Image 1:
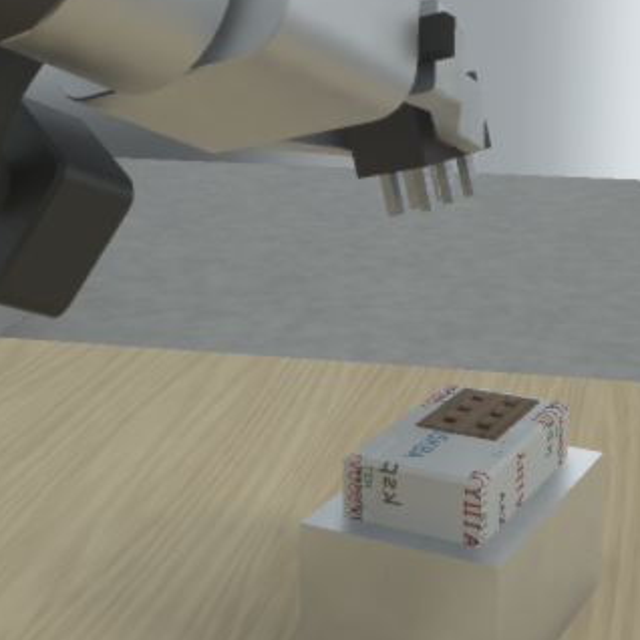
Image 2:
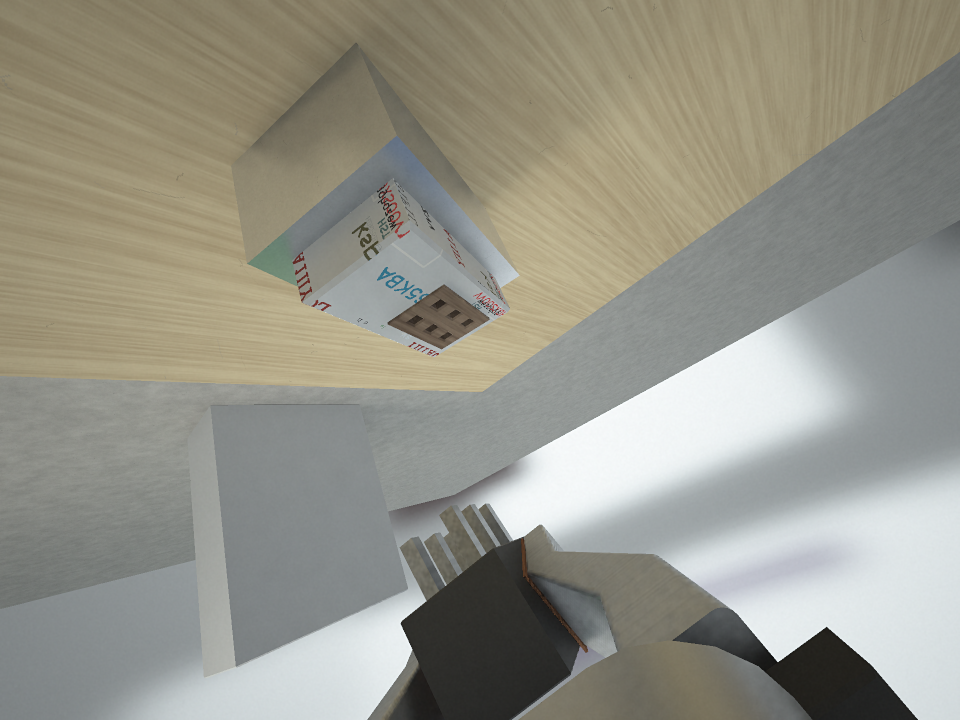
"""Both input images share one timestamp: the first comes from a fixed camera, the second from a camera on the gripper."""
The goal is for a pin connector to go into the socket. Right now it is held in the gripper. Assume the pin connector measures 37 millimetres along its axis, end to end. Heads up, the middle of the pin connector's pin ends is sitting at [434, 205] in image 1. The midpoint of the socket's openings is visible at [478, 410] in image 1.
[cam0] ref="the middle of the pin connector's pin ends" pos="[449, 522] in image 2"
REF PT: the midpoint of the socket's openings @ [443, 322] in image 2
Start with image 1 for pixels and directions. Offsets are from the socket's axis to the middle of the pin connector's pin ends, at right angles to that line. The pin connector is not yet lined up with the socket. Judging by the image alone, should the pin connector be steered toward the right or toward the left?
Toward the right
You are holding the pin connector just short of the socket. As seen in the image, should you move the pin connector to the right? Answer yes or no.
Yes
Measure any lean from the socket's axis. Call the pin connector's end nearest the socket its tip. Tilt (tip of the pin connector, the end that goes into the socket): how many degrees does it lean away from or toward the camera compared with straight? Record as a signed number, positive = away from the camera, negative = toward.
-6°
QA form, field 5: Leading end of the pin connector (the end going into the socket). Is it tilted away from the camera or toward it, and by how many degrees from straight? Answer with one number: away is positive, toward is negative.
-6°
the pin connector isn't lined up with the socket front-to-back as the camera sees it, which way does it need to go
back, away from the camera
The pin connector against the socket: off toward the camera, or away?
toward the camera
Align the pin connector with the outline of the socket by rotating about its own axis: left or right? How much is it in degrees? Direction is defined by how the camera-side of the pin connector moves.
Right, 8 deg
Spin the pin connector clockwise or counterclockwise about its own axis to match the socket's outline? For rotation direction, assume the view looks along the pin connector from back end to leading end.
Counterclockwise
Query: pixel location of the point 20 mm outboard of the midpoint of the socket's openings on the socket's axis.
[480, 354]
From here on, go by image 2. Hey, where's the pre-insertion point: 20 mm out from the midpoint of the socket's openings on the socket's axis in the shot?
[458, 361]
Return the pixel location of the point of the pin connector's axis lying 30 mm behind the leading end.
[518, 641]
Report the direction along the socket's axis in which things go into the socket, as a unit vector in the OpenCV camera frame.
[-0.36, -0.85, 0.40]
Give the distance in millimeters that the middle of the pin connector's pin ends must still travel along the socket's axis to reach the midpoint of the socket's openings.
78.9 mm
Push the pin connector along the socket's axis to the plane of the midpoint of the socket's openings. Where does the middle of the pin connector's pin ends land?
[373, 287]
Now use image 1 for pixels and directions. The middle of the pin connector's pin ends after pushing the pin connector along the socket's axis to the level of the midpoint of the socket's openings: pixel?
[431, 453]
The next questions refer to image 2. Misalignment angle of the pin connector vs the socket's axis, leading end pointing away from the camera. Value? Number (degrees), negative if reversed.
6
